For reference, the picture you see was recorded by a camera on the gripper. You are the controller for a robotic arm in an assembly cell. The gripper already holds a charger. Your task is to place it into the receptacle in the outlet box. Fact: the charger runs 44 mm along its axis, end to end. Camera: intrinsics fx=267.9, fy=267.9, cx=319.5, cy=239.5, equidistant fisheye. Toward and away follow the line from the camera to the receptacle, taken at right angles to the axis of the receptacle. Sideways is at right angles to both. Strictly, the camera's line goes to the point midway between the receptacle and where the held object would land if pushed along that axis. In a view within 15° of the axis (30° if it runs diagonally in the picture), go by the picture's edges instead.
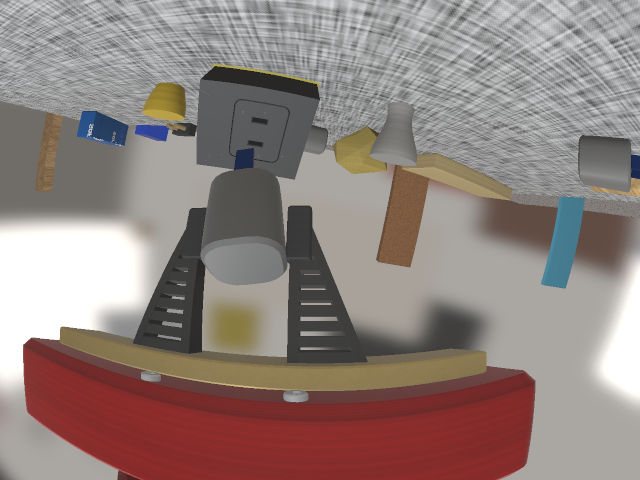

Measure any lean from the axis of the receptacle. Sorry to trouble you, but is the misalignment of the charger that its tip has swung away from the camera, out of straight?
No
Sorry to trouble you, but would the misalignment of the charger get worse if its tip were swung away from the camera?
No
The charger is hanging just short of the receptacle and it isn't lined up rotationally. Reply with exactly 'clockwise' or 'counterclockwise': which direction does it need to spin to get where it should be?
clockwise
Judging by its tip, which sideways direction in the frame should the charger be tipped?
Right
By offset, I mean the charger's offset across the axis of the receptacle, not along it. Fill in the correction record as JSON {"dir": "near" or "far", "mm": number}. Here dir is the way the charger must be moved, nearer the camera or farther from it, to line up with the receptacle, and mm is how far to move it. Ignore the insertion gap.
{"dir": "far", "mm": 3.3}
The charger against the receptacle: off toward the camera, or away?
toward the camera
